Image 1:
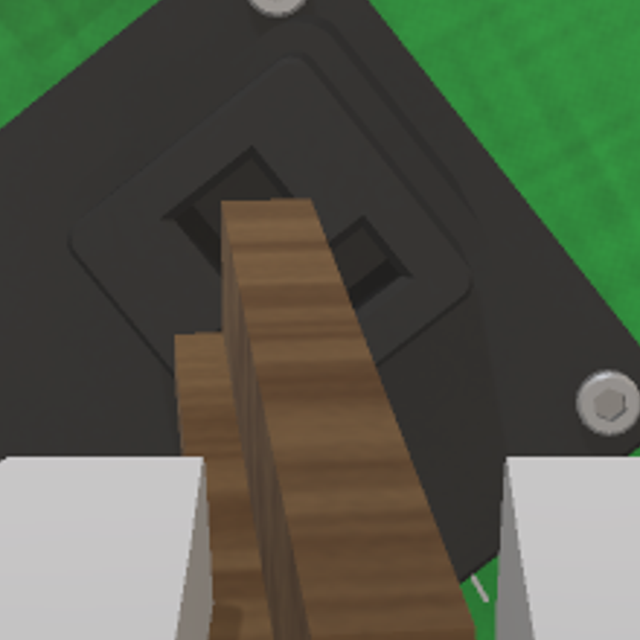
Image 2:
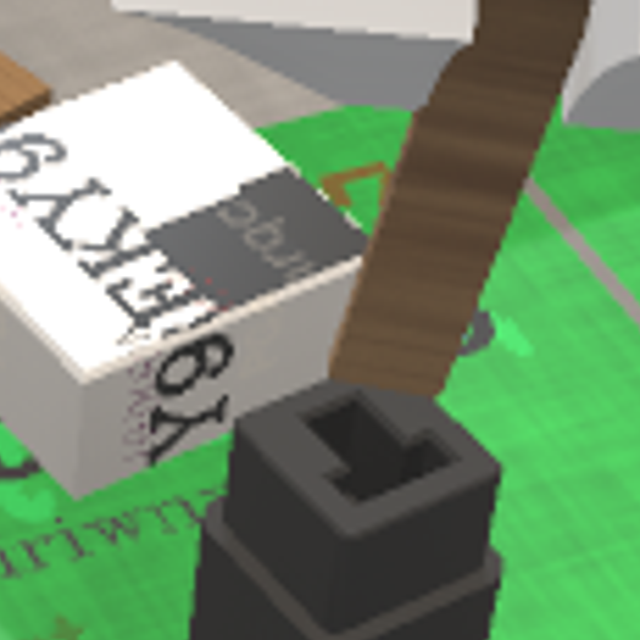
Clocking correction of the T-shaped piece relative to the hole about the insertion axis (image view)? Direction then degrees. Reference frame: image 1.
CCW 38.4 deg

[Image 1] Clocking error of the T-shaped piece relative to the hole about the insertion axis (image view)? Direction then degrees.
CW 38.4 deg

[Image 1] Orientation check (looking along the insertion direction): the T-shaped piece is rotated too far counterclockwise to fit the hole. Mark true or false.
False

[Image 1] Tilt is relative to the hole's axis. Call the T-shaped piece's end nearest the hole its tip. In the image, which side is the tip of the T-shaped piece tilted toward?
Left

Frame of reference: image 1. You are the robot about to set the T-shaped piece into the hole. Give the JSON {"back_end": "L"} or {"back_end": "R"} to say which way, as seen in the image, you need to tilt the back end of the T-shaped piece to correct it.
{"back_end": "L"}

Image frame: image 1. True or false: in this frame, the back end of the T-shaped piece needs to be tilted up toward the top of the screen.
True

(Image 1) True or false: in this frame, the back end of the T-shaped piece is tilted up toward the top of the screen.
False
